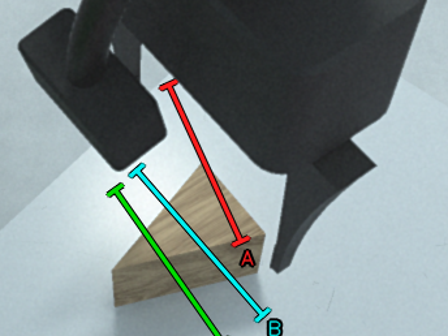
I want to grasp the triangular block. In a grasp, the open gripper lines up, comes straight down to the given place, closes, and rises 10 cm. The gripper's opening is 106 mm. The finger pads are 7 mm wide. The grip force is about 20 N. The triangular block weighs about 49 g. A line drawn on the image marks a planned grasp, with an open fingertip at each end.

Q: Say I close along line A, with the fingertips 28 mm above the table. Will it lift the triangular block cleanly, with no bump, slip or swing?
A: No
